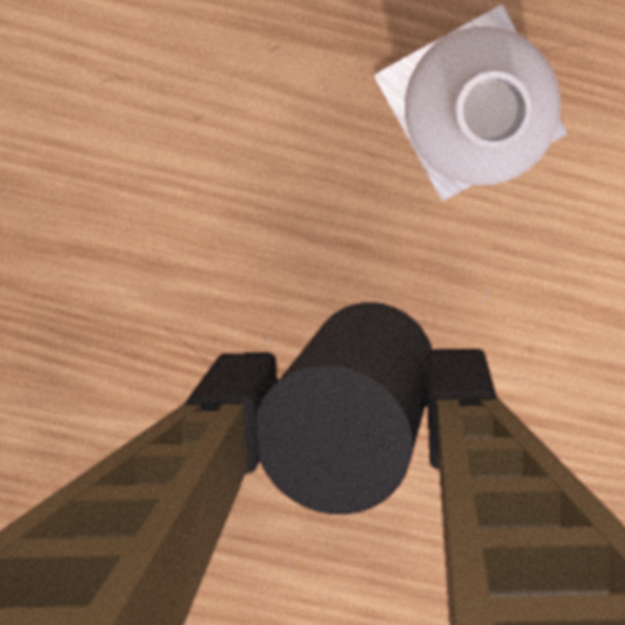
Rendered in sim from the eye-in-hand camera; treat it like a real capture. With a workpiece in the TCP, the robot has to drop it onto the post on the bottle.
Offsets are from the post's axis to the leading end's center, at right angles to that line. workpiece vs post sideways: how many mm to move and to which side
22.3 mm, right

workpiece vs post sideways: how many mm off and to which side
22.3 mm, left

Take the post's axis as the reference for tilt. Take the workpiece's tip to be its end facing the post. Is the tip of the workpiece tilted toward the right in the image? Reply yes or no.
yes

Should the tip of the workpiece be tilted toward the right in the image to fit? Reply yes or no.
no

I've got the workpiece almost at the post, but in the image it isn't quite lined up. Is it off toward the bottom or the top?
bottom

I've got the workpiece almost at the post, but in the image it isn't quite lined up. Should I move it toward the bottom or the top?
top
